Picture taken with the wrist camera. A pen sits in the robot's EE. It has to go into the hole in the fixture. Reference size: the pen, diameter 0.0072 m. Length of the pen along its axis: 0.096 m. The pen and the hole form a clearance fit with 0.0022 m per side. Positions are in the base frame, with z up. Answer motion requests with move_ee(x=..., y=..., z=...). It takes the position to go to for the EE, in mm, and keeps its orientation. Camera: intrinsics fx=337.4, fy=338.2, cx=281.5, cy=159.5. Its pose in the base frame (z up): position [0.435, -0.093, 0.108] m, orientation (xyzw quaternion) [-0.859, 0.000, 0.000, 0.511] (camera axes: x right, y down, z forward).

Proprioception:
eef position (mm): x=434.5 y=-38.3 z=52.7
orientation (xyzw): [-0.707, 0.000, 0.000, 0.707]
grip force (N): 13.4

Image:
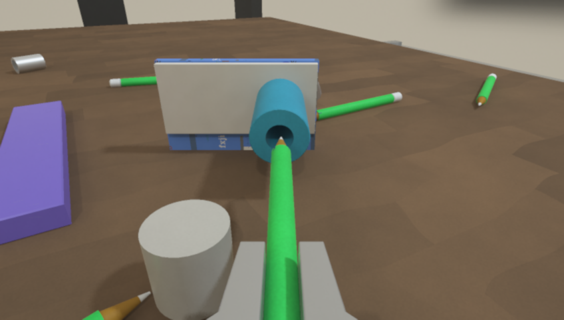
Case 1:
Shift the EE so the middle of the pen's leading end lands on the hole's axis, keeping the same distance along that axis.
move_ee(x=433.9, y=-38.3, z=52.1)

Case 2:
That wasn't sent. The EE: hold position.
move_ee(x=434.5, y=-38.3, z=52.7)
